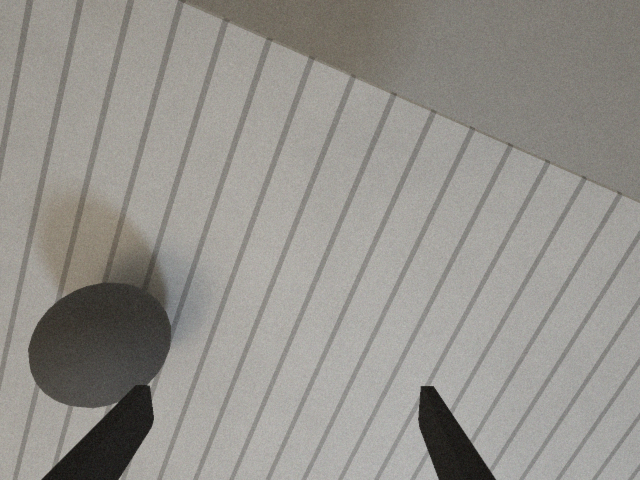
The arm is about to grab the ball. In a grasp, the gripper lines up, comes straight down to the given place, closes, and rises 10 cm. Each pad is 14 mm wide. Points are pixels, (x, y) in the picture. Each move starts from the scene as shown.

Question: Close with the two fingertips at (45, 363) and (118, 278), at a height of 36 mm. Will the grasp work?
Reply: Yes

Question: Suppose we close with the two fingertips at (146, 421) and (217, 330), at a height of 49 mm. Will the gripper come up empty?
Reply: Yes.

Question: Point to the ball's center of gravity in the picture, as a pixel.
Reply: (106, 341)

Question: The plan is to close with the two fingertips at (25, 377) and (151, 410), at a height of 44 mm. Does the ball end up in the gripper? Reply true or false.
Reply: false

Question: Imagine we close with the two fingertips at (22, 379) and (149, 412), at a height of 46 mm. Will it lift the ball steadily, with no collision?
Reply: No.

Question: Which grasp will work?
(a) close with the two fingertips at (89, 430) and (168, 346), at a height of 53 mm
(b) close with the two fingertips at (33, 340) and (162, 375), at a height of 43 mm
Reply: (b)
